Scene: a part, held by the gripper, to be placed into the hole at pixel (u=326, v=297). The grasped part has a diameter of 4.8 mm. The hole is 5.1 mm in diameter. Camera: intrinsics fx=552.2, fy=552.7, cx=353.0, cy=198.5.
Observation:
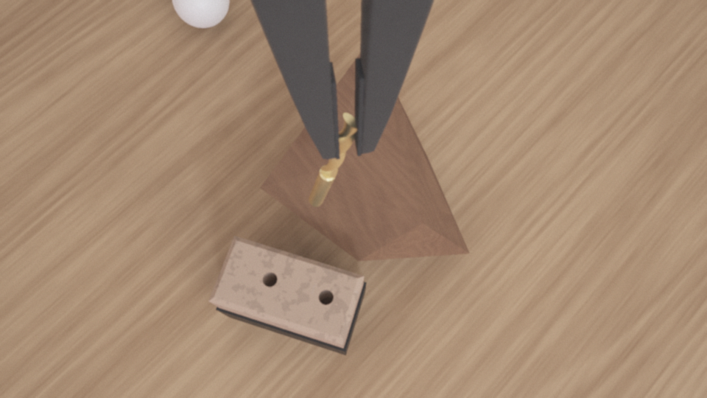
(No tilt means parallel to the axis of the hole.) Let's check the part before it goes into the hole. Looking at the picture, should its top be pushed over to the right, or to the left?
Left
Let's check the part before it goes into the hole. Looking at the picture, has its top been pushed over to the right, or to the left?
Right
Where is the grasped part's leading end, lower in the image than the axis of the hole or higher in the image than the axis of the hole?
higher
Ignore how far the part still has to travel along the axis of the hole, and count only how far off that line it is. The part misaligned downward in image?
No
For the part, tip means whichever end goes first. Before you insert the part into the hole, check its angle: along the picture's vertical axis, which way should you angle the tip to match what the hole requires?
Down
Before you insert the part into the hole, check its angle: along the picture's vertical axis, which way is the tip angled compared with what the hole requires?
Up
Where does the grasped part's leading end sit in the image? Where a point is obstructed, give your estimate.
(315, 200)
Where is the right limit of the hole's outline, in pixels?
(333, 297)
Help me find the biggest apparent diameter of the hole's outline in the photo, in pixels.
15 px
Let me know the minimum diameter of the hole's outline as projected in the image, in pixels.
15 px
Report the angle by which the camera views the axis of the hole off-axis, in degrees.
9°
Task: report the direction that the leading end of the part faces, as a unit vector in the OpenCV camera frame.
[-0.19, 0.27, 0.94]
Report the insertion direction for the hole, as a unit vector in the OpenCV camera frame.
[0.00, 0.32, 0.95]
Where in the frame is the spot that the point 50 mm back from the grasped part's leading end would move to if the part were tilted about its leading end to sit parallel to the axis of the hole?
(303, 134)
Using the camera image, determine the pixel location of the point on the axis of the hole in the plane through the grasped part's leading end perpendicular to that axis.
(324, 290)
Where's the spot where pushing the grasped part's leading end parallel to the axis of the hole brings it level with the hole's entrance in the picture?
(318, 212)
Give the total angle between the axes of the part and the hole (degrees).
11°
